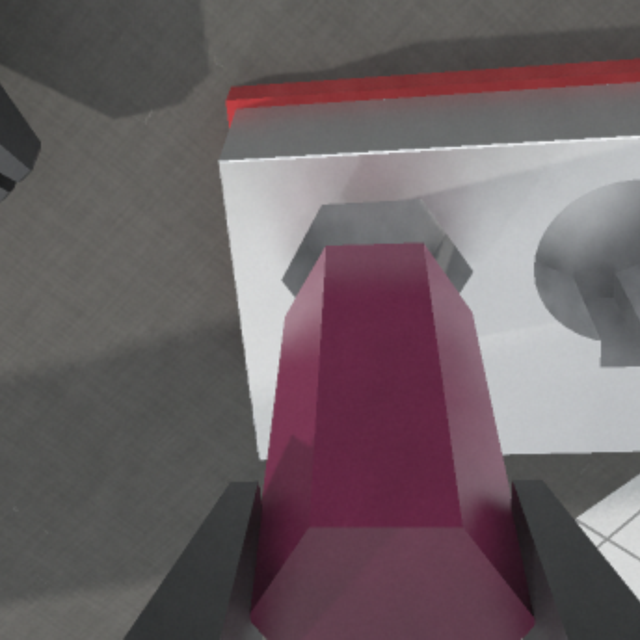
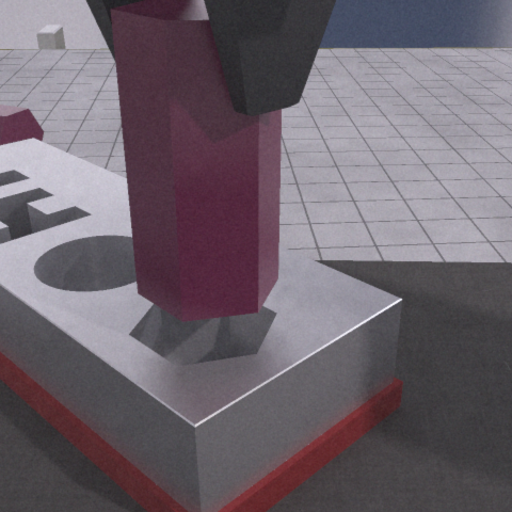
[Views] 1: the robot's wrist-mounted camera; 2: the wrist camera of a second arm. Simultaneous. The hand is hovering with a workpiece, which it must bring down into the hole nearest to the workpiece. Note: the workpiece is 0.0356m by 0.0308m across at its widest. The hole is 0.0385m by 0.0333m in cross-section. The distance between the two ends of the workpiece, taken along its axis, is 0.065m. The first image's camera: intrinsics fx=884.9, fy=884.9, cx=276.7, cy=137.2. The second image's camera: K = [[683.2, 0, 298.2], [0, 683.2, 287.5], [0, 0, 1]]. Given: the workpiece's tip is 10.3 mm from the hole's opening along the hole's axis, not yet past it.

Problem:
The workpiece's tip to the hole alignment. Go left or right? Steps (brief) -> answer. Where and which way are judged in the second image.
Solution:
Leading end at (209, 285), hole at (205, 323)
Gap along the axis ≈ 10.3 mm
Pushed straight in, it lands at (211, 320)
Its miss has a component of 6.9 px right
Scale that way ≈ 3.91 px/mm
Offset = 6.9 / 3.91 = 1.8 mm
Final answer: left

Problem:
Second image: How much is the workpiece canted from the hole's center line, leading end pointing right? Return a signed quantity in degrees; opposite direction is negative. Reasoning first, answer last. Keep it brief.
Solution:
Leading end at (209, 285)
50 mm back along its center line: (202, 83)
If it were straight, that would be at (199, 83)
The difference has a component of 3.2 px right
At about 4.68 px/mm, that's 3.2 / 4.68 = 0.7 mm
Its back end leans asin(0.7 / 50) = 1° that way, so its leading end points left
Final answer: -1

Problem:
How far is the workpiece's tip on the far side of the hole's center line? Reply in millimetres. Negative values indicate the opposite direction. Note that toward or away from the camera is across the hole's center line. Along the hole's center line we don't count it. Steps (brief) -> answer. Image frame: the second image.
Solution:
The second image: leading end at (209, 285), hole at (205, 323)
The first image: leading end at (377, 314), hole at (376, 276)
Let g be the gap along the axis, d the offset away from the second image's camera, and s the offset to the right in the second image
s ≈ 1.8 mm
In the second image it looks 9.4 mm out along the axis: 0.84 g + 0.54 d = 9.4
In the first image it looks -0.1 mm across the axis (right is positive): 0.79 d - 0.62 s = -0.1
Solving: g = 10.4 mm, d = 1.3 mm
Final answer: 1.3

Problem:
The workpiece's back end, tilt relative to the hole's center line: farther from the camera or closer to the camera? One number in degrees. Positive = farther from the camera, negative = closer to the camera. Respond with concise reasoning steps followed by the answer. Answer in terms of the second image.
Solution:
If it were straight, the workpiece would be seen about 61° from end-on
It's seen about 61° from end-on
Its back end leans 61 - 61 = 0°
Final answer: 0

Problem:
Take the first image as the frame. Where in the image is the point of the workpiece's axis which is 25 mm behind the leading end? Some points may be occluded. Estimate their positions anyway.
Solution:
(381, 402)

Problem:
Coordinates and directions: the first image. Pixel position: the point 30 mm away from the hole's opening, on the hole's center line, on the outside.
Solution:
(381, 369)

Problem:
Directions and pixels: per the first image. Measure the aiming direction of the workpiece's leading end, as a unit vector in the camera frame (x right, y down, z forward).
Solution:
[0.08, -0.40, 0.91]

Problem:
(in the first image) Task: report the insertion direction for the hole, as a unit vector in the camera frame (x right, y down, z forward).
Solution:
[0.08, -0.38, 0.92]

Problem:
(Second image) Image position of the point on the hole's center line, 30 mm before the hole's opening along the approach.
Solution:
(198, 216)

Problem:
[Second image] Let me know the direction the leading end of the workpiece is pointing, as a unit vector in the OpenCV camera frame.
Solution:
[-0.03, 0.87, 0.49]

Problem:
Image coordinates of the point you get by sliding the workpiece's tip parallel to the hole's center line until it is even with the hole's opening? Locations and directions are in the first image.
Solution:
(376, 285)
